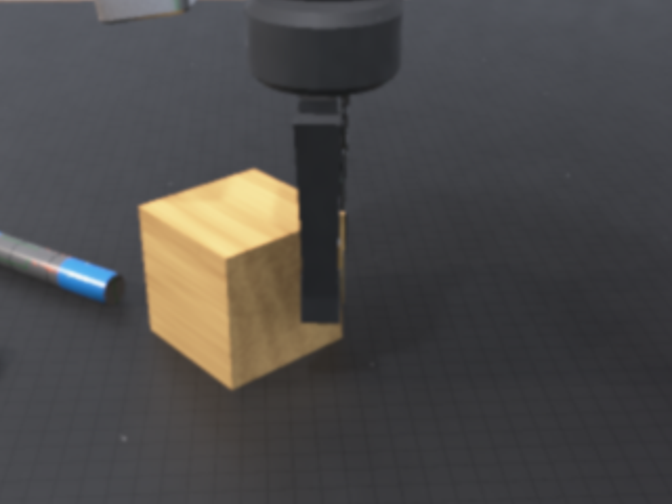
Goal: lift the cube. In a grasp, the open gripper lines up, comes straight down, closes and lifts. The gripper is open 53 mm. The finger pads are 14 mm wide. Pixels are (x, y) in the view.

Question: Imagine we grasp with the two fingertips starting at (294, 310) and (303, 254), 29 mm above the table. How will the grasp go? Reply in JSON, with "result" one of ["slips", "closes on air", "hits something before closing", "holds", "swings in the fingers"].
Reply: {"result": "hits something before closing"}
